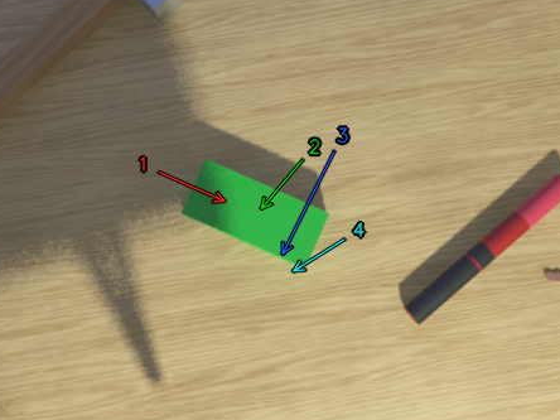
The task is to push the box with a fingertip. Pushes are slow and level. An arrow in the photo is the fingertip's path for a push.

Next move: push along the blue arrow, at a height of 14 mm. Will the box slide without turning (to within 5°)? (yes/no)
no
